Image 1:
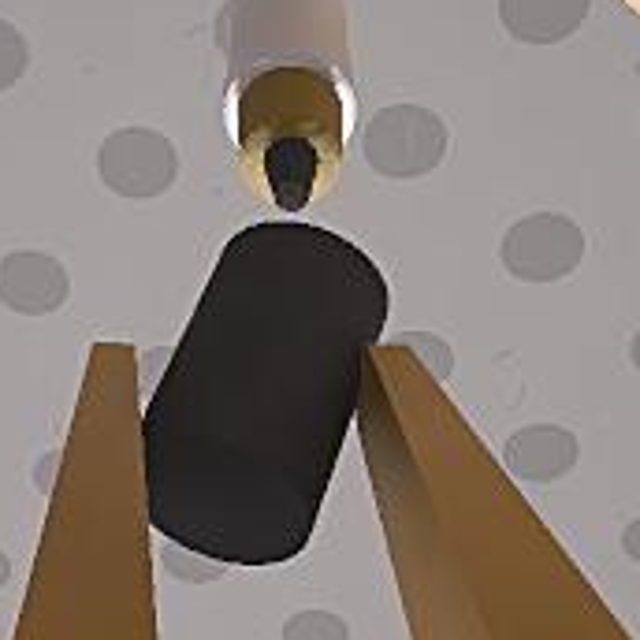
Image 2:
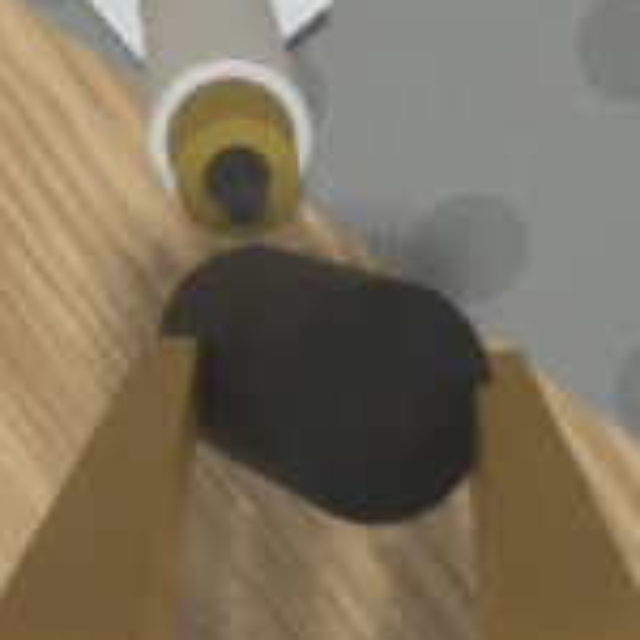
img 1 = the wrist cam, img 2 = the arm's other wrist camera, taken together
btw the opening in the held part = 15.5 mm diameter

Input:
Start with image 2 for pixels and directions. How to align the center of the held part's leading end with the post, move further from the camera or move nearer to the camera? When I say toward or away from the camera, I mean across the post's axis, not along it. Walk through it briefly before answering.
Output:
Image 2: leading end at [253, 349], post at [242, 205]
Image 1: leading end at [303, 285], post at [291, 196]
Let g be the gap along the axis, d the offset away from image 2's camera, and s the offset to the right in image 2
s ≈ -1.4 mm
In image 2 it looks 12.2 mm out along the axis: 0.31 g + 0.95 d + 0.01 s = 12.2
In image 1 it looks 9.2 mm out along the axis: 0.49 g - 0.87 d + 0.08 s = 9.2
Solving: g = 26.5 mm, d = 4.2 mm
Answer: Nearer
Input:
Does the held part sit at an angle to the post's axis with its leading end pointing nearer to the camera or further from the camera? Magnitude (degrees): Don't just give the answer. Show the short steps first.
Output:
Leading end at [253, 349]
20 mm back along its center line: [340, 384]
If it were straight, that would be at [269, 446]
The difference has a component of 40.6 px nearer to the camera
At about 12.2 px/mm, that's 40.6 / 12.2 = 3.3 mm
Its rear end leans asin(3.3 / 20) = 9° that way, so its leading end points further from the camera
Answer: Further, 9 degrees
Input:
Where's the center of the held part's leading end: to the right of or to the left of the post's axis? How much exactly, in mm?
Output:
Left, 1.4 mm
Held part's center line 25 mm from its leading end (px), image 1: [226, 470]
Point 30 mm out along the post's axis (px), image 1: [295, 339]
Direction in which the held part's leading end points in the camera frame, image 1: [0.36, -0.65, 0.67]
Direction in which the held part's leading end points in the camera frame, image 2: [-0.36, 0.08, 0.93]
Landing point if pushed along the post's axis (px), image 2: [236, 248]
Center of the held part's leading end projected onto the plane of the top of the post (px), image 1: [299, 165]
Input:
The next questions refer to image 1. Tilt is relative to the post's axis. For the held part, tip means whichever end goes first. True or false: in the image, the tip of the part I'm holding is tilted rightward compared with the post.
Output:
True
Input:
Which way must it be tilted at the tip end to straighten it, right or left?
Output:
left
